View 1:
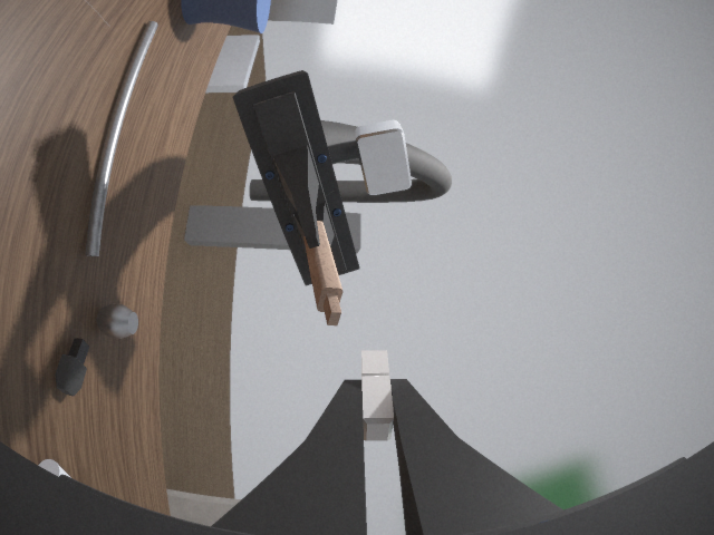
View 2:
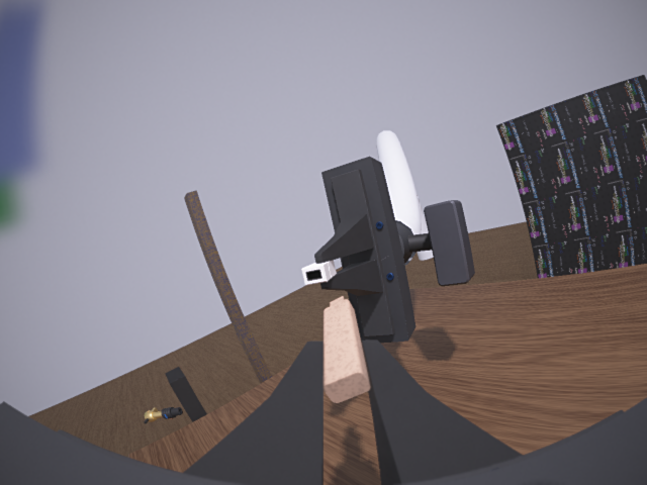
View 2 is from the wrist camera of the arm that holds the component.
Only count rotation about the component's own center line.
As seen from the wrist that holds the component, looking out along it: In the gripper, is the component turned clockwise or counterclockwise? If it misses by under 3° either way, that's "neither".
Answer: counterclockwise
